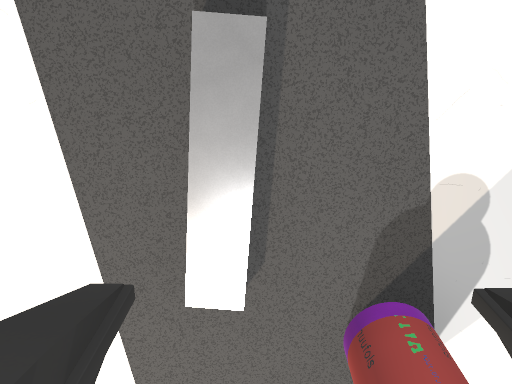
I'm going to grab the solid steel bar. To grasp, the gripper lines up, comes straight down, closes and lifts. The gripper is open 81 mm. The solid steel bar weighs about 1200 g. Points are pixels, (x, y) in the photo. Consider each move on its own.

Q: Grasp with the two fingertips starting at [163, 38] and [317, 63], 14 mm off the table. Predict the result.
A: It swings in the fingers, since they grip too far from its center of mass.

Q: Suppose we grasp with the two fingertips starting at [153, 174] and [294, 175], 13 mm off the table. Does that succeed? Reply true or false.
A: true

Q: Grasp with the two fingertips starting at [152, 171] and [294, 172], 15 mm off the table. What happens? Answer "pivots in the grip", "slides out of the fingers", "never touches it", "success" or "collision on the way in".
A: success

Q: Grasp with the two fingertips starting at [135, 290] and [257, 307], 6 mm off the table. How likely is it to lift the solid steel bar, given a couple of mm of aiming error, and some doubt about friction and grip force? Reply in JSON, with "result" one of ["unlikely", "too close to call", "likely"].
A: {"result": "unlikely"}

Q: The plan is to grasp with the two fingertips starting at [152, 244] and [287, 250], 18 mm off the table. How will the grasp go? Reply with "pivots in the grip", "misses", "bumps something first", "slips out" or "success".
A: pivots in the grip
